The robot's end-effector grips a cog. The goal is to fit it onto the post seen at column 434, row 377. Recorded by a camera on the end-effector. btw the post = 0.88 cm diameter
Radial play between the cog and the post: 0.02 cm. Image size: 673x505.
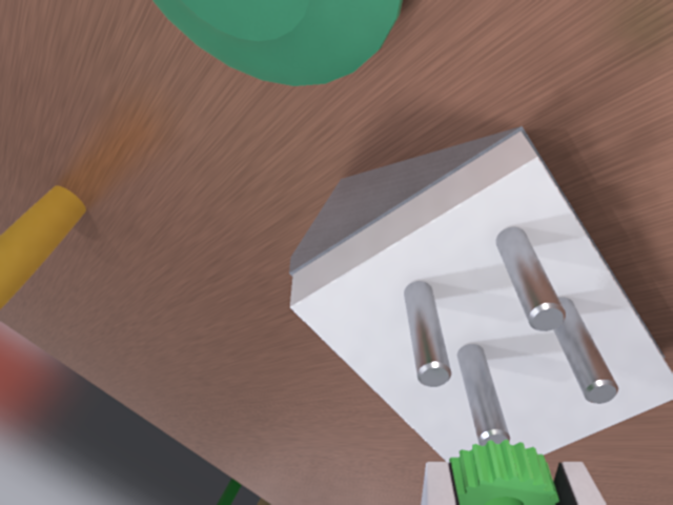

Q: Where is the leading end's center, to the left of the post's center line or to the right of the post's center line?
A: Right

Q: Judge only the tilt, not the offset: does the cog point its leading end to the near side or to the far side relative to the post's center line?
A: Near side

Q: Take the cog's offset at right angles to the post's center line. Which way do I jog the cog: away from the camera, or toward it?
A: toward

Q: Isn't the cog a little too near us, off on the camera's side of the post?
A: No

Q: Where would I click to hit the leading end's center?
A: (494, 472)

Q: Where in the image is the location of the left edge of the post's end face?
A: (421, 380)

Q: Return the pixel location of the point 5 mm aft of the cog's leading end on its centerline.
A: (499, 492)

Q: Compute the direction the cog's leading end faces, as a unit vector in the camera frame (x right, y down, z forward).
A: [0.02, -0.58, 0.82]

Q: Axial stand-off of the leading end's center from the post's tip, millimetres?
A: 23.6 mm

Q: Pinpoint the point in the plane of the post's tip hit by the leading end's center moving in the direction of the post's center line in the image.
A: (473, 393)

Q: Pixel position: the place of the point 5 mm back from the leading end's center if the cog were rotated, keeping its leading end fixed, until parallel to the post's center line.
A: (499, 492)

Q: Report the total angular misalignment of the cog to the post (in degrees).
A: 3
